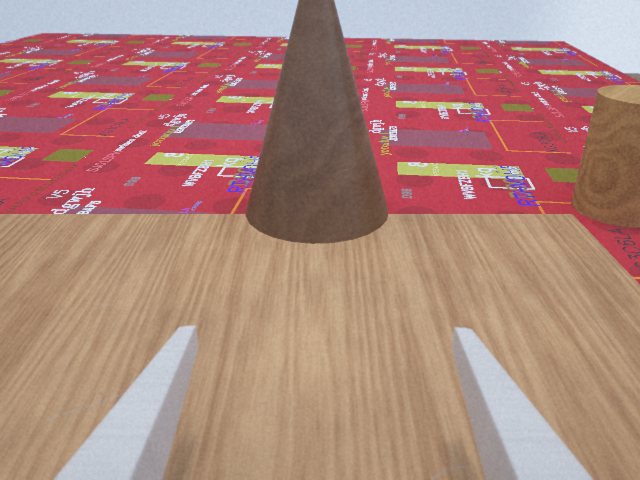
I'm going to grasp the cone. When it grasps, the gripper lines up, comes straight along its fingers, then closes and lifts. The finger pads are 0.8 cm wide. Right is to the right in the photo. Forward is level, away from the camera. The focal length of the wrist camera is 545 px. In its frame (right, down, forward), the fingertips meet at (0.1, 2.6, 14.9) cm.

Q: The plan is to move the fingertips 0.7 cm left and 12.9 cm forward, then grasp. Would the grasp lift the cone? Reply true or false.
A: false

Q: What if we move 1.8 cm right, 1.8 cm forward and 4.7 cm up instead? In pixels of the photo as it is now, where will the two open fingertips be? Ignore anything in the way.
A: (259, 150) and (526, 150)

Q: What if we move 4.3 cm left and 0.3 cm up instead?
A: (37, 328) and (294, 329)

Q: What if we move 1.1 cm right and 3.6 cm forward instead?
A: (253, 267) and (463, 268)
